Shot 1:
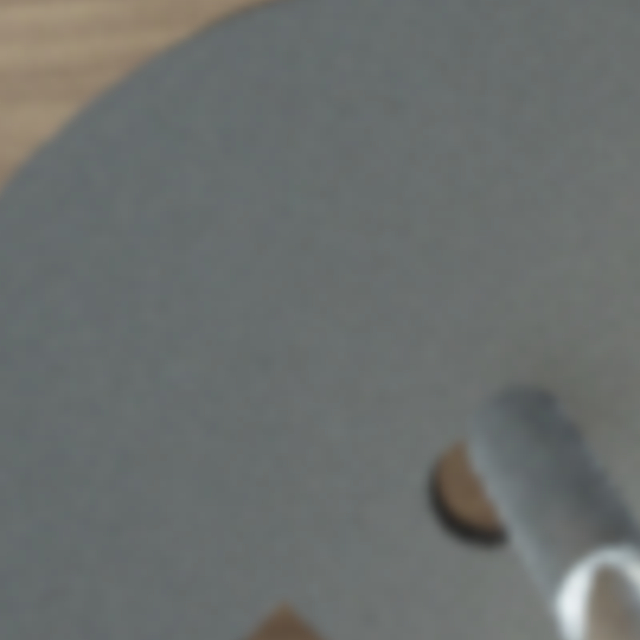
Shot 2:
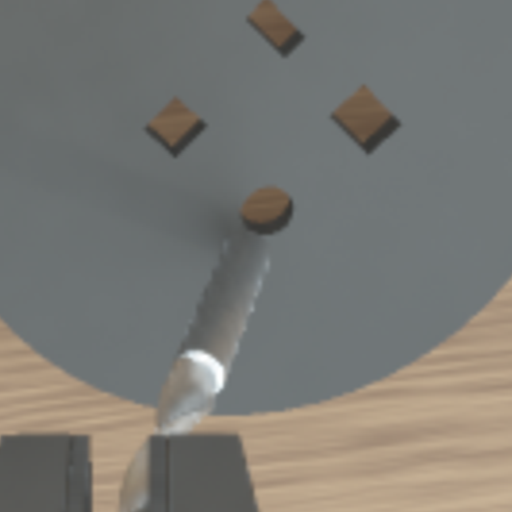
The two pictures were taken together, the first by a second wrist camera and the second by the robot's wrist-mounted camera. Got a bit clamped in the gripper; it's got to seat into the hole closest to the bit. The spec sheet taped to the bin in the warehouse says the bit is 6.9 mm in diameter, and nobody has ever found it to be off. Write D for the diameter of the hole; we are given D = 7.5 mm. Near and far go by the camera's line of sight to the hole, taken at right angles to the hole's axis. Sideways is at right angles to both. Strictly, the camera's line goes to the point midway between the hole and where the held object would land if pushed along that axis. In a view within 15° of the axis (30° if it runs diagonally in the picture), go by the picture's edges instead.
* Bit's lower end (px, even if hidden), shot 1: (518, 435)
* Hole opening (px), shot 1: (483, 493)
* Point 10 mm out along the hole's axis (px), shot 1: (455, 547)
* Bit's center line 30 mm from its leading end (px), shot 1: (615, 596)
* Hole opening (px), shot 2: (267, 211)
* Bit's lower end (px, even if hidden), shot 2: (248, 250)
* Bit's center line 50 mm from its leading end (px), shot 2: (162, 460)
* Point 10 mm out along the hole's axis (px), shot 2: (278, 246)
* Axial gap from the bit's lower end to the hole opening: 2 mm
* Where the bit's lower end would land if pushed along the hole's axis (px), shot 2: (245, 242)
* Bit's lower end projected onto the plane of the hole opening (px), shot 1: (523, 424)

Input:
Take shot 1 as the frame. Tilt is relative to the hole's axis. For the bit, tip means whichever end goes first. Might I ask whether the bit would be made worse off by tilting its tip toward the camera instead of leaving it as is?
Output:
No

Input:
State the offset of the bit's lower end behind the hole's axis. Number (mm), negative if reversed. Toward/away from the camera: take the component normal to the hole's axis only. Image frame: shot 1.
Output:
-5

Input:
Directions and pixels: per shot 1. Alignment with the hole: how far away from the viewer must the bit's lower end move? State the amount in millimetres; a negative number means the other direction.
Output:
5
